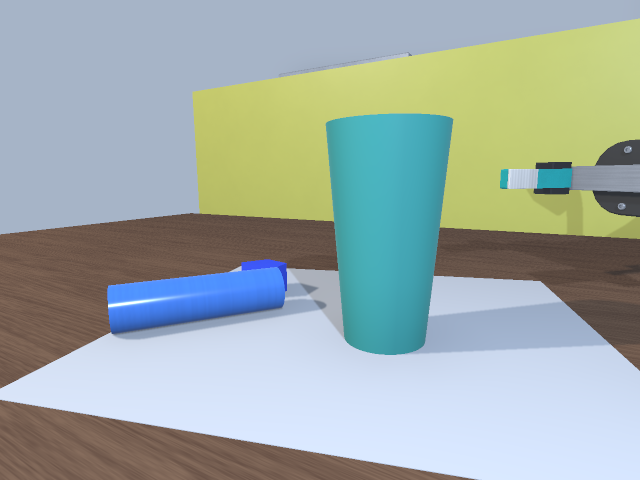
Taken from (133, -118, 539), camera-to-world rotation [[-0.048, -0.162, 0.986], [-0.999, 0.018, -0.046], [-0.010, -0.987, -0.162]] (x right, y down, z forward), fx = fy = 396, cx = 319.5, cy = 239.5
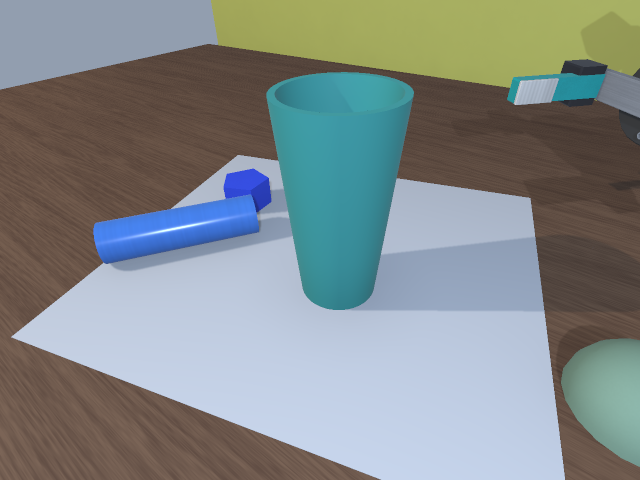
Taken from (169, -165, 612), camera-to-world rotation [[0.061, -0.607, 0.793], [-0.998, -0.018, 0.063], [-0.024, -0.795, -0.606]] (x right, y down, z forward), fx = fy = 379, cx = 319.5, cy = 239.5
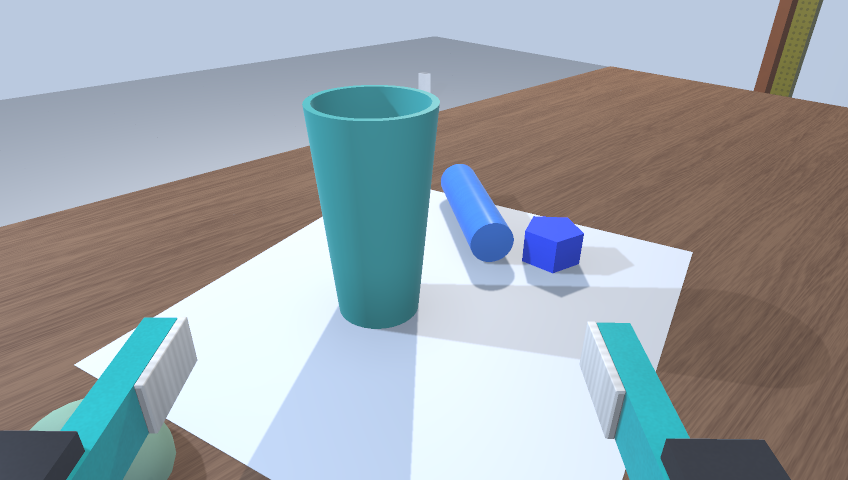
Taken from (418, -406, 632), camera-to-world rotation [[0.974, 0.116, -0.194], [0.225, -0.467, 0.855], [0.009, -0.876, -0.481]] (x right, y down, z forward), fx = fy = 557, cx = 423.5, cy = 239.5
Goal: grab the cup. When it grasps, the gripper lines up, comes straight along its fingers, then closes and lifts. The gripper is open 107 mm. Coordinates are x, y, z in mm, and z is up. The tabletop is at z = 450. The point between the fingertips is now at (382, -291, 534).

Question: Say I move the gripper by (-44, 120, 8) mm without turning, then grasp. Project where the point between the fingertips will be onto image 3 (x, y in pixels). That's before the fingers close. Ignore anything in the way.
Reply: (369, 152)

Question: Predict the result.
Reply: It's held firmly, and lifts cleanly.
